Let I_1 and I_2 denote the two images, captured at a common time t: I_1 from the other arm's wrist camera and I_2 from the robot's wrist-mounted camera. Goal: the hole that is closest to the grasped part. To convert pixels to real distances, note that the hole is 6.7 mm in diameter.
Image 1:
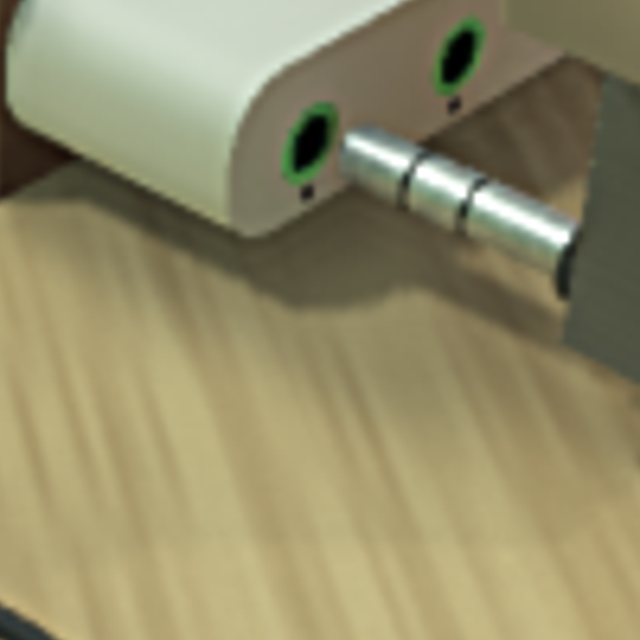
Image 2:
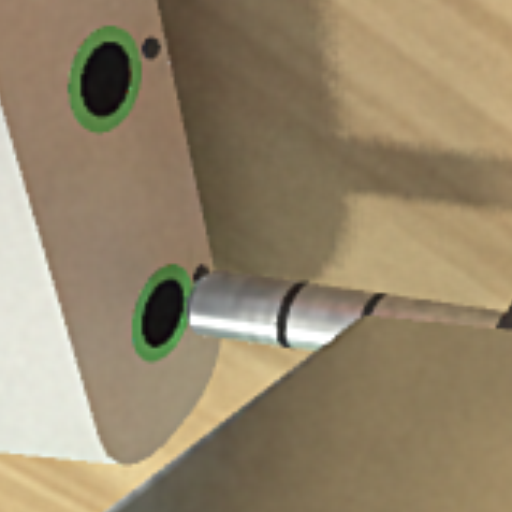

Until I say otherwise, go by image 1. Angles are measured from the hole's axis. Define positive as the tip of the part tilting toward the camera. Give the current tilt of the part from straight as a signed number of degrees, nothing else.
-2
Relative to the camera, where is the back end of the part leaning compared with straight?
Toward the camera
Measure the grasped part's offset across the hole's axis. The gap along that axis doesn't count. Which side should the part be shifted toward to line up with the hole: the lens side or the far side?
the lens side
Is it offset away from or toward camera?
Away
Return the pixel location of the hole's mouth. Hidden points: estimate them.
(309, 143)
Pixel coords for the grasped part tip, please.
(351, 149)
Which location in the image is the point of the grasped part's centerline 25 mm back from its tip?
(543, 238)
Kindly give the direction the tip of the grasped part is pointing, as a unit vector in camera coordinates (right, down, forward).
[-0.71, -0.40, 0.58]
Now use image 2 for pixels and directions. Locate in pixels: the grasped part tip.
(200, 300)
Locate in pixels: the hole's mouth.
(163, 312)
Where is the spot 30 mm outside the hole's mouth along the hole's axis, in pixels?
(474, 346)
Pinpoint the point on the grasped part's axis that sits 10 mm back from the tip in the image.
(304, 315)
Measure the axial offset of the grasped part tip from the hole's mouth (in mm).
4 mm
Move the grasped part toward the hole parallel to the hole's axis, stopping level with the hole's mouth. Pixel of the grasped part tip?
(158, 296)
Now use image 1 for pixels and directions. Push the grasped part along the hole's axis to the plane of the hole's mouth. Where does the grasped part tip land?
(322, 135)
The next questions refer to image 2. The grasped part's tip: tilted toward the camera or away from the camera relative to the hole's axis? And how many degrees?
0°
